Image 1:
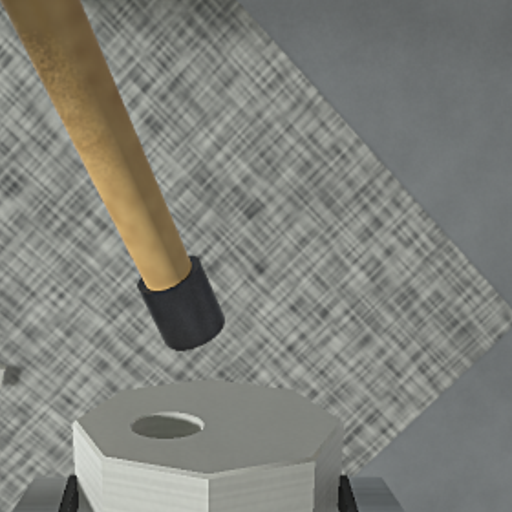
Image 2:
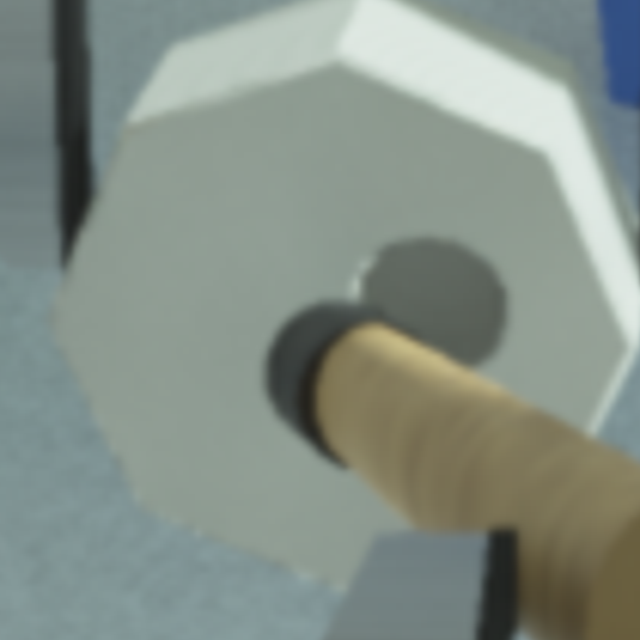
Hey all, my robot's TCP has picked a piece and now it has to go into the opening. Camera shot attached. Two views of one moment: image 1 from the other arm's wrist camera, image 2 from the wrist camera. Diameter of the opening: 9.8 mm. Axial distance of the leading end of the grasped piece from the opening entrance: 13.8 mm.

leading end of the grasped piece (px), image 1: (195, 331)
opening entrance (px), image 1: (166, 425)
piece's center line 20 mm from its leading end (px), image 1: (132, 195)
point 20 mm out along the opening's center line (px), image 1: (164, 281)
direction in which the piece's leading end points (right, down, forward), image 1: [0.37, 0.76, 0.54]
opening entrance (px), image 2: (430, 310)
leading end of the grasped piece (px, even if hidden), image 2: (334, 370)
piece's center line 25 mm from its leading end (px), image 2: (447, 453)
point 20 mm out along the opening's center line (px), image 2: (389, 450)
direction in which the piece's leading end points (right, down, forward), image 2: [-0.35, -0.14, 0.93]
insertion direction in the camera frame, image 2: [0.03, -0.39, 0.92]
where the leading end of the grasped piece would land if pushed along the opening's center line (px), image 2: (365, 279)
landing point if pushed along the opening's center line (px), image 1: (196, 430)
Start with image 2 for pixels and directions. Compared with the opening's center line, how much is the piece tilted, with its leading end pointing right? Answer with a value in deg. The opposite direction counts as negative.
-16
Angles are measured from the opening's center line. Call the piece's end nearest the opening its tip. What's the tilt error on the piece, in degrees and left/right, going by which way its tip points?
16° left
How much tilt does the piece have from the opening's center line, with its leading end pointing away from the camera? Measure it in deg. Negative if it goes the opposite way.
21
